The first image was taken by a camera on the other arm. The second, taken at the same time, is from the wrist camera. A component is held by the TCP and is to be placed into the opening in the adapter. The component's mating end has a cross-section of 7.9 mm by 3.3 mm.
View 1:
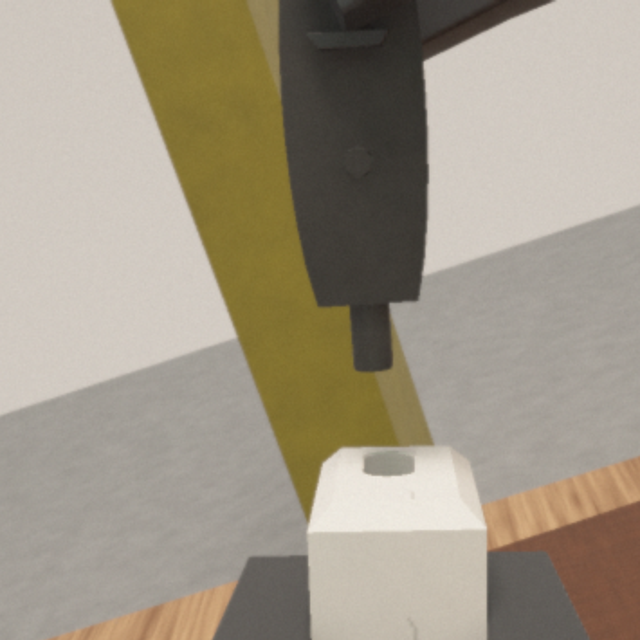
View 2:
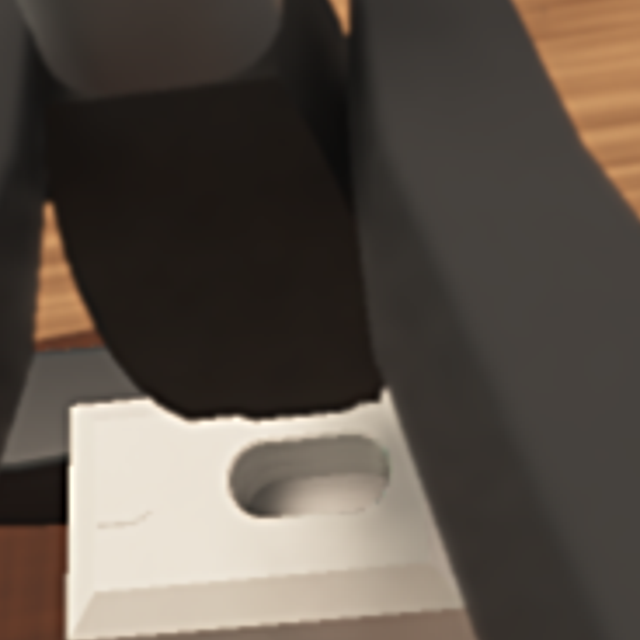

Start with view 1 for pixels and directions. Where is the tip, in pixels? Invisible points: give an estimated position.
(373, 364)
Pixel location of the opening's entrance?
(389, 463)
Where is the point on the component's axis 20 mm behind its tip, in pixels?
(357, 123)
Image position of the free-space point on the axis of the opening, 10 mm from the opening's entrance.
(387, 349)
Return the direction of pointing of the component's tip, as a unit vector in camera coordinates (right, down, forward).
[0.06, 0.96, 0.26]
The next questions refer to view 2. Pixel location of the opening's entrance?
(308, 474)
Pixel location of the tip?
(299, 390)
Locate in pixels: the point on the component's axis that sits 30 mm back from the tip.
(186, 82)
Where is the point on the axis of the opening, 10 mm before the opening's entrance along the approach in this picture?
(281, 401)
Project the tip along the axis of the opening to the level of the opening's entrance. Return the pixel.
(321, 453)
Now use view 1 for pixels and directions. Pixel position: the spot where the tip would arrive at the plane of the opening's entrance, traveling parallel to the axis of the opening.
(376, 461)
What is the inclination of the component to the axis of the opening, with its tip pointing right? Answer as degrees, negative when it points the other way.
2.6
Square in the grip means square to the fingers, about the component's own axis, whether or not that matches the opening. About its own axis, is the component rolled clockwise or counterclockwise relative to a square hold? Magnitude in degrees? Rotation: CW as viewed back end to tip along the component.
clockwise, 0.4°
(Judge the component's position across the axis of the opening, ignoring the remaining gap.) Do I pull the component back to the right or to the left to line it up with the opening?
right
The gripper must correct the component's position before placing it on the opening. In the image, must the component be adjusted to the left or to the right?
To the right
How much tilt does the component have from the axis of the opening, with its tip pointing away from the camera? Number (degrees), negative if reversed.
0.9
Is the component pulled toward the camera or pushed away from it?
pushed
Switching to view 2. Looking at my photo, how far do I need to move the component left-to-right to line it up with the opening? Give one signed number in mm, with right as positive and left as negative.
-1.1 mm
